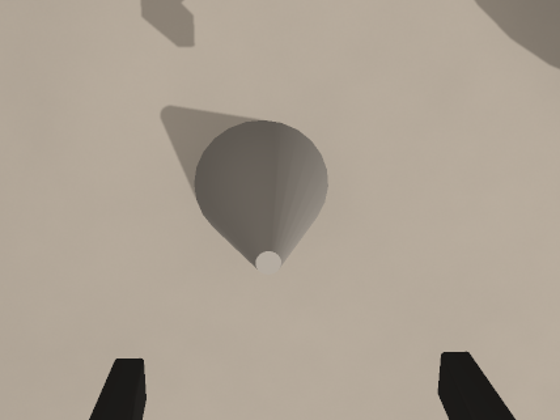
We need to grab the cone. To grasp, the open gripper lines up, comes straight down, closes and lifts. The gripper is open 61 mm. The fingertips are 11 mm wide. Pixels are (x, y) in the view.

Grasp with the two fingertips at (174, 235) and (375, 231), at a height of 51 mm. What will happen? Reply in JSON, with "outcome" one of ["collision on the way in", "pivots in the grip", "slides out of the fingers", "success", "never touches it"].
{"outcome": "success"}
